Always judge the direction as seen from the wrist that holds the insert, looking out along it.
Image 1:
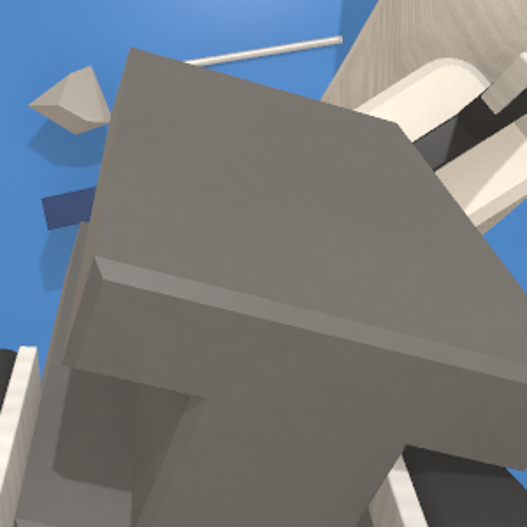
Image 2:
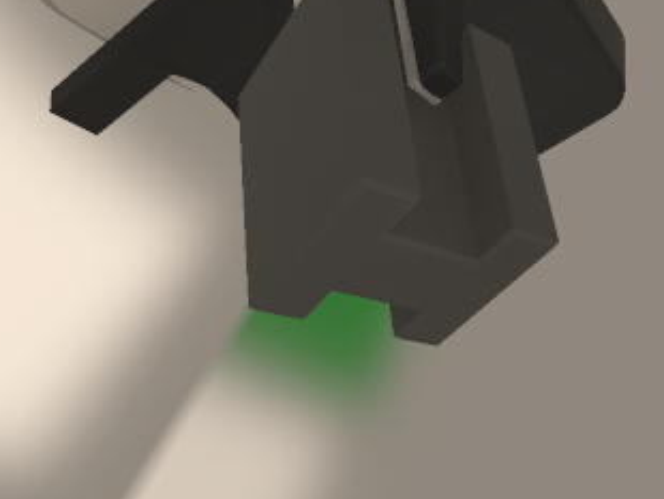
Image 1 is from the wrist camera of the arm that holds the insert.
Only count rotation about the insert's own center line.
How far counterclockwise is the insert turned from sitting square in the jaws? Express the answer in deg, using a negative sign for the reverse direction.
-16
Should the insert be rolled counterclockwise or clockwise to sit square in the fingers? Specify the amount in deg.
16° counterclockwise
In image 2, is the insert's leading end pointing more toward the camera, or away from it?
Toward
